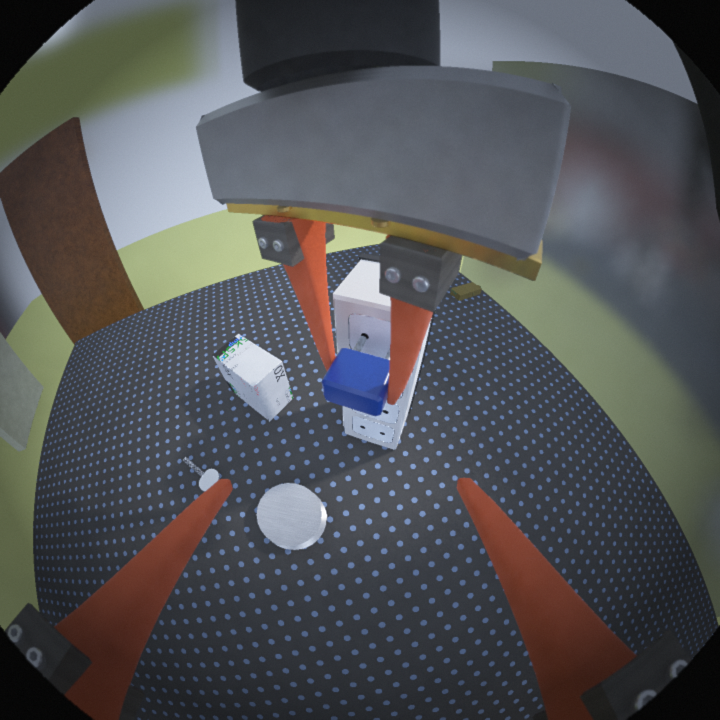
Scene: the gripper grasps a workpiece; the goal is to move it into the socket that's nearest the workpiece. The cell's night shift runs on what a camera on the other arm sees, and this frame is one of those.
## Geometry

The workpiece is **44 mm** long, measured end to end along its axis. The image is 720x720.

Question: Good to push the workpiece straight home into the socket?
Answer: Yes. It's lined up and straight, so slide it straight in.
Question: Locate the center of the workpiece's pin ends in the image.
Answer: (378, 342)
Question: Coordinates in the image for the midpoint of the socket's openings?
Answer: (379, 340)
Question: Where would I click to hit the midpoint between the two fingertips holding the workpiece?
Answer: (361, 386)
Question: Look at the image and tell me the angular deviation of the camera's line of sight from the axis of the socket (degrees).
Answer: 45 degrees
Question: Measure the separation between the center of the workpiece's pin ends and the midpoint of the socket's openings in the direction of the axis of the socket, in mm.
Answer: 2.2 mm
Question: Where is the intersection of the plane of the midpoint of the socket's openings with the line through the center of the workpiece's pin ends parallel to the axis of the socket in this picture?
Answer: (379, 339)
